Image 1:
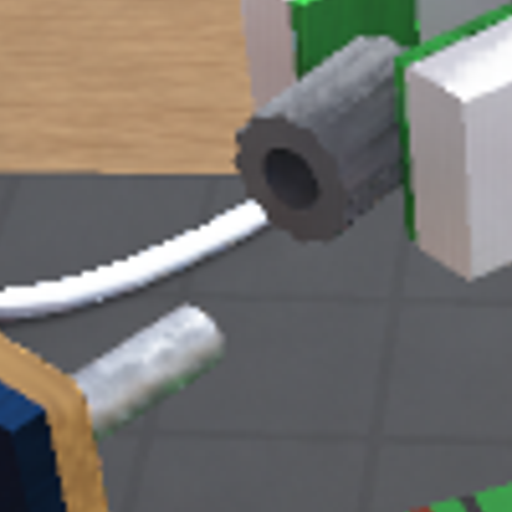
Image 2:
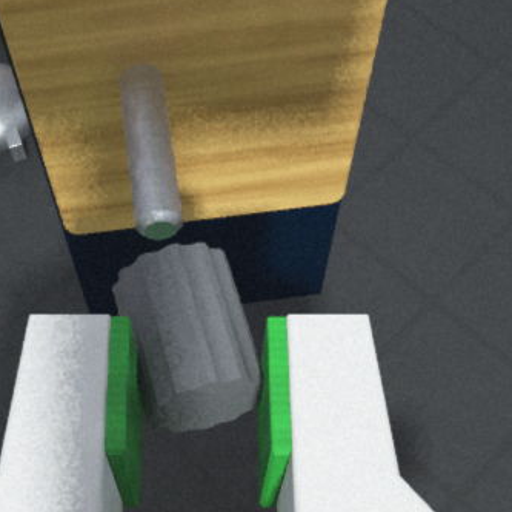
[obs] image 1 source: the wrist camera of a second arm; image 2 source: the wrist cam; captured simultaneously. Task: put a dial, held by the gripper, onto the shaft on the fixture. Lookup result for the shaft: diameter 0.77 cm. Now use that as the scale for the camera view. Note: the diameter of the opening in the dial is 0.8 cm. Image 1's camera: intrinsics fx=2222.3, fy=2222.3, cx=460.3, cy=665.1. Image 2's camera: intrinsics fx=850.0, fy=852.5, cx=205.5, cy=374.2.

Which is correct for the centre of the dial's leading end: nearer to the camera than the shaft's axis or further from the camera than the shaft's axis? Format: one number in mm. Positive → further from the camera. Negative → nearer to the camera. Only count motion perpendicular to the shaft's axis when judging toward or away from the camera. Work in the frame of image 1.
-7.6
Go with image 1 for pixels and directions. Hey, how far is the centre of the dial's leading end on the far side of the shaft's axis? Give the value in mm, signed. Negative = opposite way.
-7.6
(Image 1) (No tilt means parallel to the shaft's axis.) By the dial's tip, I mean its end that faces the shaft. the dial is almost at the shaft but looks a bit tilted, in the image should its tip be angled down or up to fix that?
its tip should be angled up.
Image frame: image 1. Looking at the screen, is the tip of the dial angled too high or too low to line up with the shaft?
Too low
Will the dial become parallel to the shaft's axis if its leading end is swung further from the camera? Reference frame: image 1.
Yes
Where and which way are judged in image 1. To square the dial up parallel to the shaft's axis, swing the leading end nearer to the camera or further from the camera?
Further
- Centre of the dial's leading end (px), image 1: [290, 179]
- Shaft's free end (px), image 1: [207, 330]
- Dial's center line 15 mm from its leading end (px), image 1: [368, 119]
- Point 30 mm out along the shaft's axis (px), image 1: [388, 213]
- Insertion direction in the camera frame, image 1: [-0.67, 0.54, -0.51]
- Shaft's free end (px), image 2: [160, 230]
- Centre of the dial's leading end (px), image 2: [170, 276]
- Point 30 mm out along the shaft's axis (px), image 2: [182, 405]
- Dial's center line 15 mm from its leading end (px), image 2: [198, 372]
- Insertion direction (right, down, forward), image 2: [-0.13, -0.91, 0.39]
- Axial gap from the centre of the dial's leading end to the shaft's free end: 15.4 mm
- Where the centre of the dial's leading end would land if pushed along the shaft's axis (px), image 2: [159, 185]
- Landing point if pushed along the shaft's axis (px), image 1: [191, 240]
